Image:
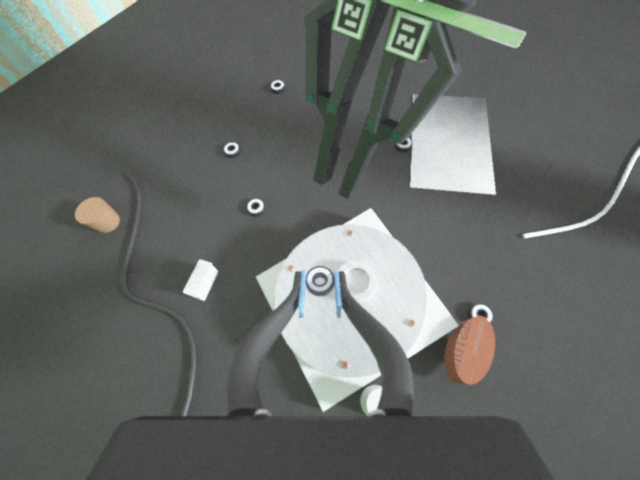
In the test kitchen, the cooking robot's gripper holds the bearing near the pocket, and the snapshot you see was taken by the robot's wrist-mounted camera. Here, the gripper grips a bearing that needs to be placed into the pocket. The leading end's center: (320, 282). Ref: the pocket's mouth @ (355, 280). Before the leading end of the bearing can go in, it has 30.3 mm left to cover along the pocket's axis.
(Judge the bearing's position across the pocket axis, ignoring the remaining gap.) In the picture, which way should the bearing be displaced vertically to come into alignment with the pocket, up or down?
Up
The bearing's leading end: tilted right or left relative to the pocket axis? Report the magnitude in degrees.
Unclear from this view: somewhere between 18° left and 11° right. I'd look again from closer, or from another side.
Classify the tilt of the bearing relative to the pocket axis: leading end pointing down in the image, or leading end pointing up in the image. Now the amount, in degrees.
Unclear from this view: somewhere between 5° up and 24° down. I'd look again from closer, or from another side.
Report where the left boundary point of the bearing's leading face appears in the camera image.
(305, 282)
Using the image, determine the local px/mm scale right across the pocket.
1.4
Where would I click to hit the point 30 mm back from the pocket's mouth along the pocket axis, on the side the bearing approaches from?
(353, 268)
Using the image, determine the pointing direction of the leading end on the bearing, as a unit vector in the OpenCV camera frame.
[0.04, 0.48, 0.88]
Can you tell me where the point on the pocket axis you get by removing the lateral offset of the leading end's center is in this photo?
(353, 268)
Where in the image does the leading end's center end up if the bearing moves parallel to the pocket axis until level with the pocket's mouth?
(326, 292)
